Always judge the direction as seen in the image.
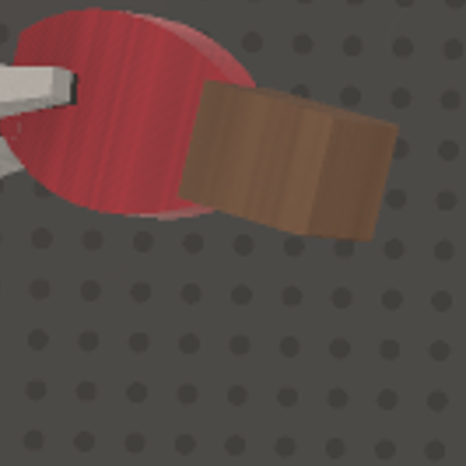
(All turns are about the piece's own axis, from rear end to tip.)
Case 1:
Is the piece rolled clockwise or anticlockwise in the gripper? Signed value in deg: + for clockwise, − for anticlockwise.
-6
